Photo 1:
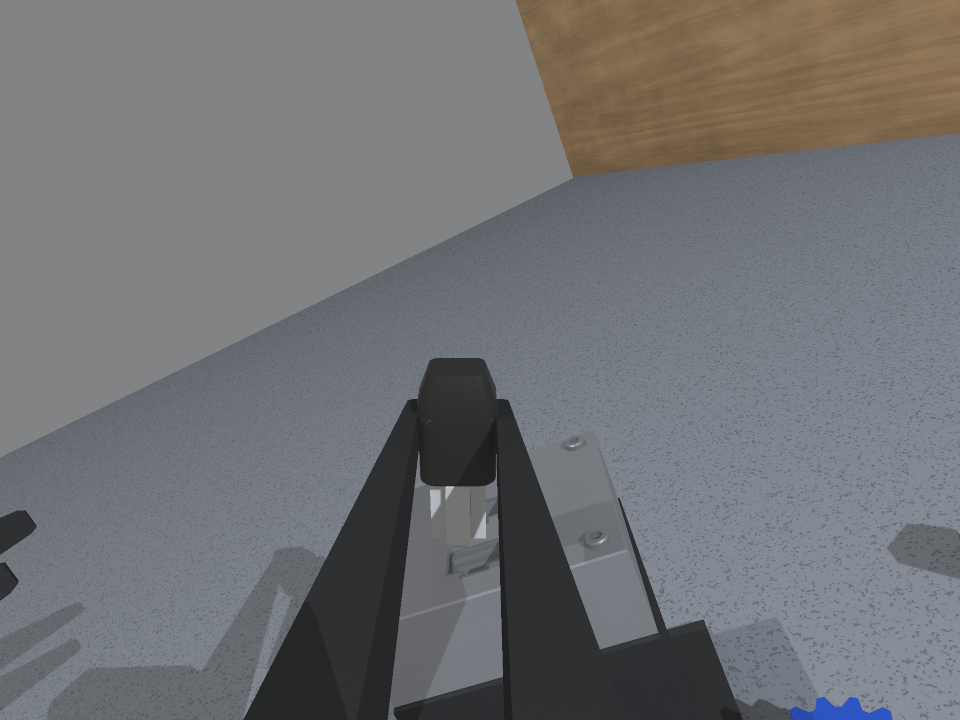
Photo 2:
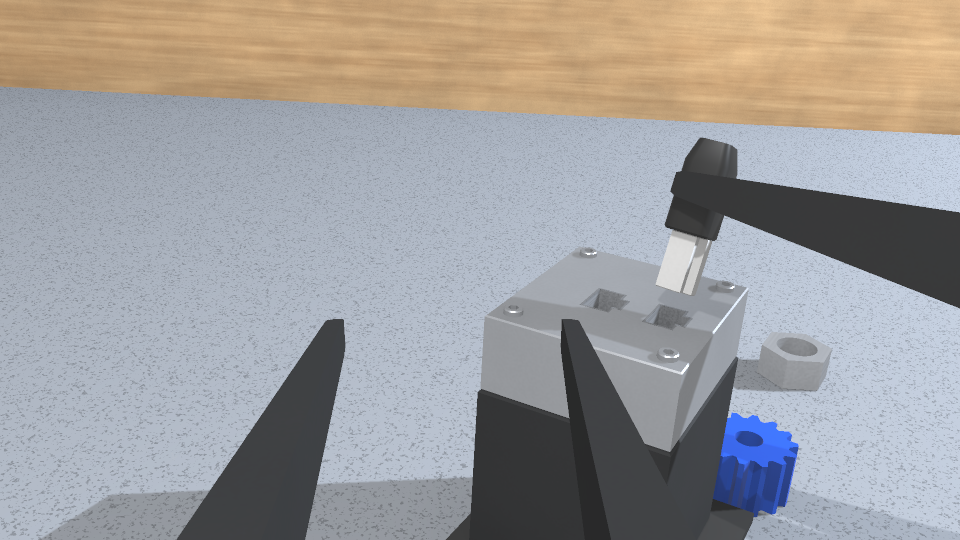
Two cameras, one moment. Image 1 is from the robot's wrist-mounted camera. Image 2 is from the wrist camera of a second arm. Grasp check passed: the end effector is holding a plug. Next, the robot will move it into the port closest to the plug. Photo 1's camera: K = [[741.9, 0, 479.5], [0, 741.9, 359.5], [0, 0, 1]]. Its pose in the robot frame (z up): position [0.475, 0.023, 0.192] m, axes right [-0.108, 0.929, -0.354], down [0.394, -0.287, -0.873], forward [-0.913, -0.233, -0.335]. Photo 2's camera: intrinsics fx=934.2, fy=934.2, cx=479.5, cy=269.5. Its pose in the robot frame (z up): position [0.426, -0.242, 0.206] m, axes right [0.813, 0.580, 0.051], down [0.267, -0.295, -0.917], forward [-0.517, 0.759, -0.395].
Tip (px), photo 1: [459, 529]
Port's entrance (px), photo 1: [474, 556]
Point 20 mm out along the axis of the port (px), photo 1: [441, 482]
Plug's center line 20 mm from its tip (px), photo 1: [458, 450]
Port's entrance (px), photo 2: [665, 316]
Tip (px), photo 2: [672, 289]
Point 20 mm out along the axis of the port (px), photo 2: [675, 246]
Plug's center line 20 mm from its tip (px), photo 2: [696, 215]
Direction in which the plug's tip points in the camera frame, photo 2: [-0.28, 0.95, 0.11]
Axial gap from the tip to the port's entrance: 8 mm
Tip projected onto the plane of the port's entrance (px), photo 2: [668, 318]
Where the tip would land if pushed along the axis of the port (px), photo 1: [472, 559]
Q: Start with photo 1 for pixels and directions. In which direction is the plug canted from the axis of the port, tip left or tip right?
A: Left
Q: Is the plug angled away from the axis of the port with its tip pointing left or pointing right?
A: Left
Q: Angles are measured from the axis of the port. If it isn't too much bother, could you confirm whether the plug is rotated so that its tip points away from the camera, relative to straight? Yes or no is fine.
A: Yes
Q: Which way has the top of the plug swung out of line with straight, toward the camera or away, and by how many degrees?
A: Toward the camera, 10°
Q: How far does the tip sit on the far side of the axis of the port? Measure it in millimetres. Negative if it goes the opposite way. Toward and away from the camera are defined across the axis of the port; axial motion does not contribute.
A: -1
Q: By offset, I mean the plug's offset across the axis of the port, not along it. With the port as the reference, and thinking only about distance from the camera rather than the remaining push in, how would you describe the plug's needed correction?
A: Further from the camera
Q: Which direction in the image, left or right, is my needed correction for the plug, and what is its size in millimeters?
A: Right, 1 mm
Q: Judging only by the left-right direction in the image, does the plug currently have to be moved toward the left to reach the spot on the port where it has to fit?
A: No
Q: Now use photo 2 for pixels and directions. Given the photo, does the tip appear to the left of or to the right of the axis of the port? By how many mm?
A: 1 mm right
